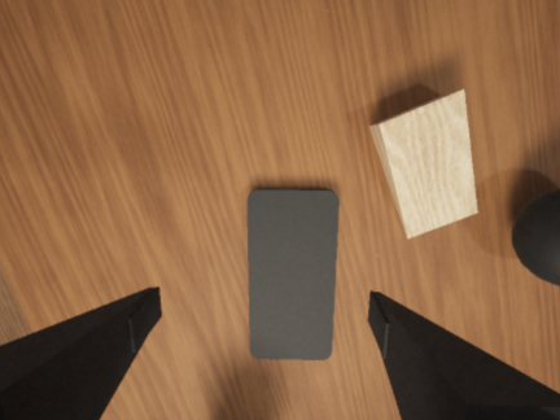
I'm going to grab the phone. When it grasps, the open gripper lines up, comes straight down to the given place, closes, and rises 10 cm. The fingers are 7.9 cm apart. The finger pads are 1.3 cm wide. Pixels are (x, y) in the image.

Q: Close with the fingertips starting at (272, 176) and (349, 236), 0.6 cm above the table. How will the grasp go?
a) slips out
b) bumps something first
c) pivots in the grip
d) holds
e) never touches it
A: a
